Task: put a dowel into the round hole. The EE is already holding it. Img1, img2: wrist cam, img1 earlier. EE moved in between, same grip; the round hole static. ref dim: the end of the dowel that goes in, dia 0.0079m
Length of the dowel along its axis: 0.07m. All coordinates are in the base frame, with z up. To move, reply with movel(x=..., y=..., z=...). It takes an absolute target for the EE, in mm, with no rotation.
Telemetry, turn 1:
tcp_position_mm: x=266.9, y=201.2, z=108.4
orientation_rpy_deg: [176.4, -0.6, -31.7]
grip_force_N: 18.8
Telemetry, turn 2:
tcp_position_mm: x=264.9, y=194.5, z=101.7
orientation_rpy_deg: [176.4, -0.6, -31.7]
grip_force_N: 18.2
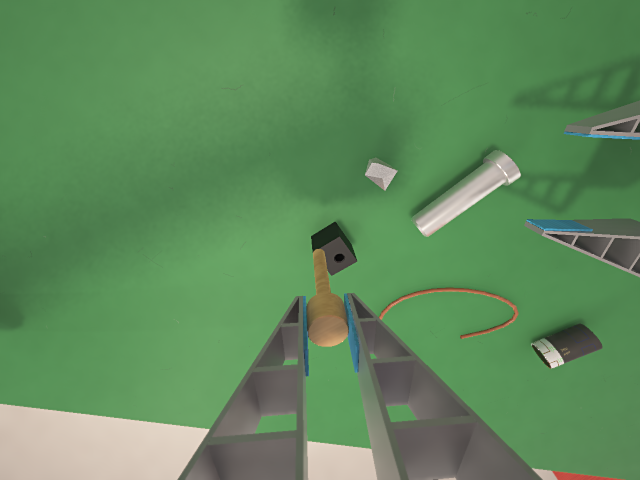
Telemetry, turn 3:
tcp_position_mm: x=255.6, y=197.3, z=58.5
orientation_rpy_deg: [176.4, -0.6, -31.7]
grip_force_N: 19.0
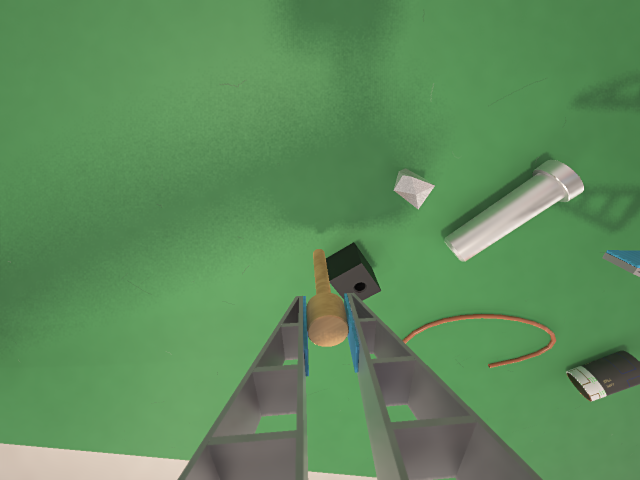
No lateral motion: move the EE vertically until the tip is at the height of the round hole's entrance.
movel(x=255.6, y=197.3, z=58.1)

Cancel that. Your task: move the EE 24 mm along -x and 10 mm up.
movel(x=231.6, y=197.3, z=68.5)
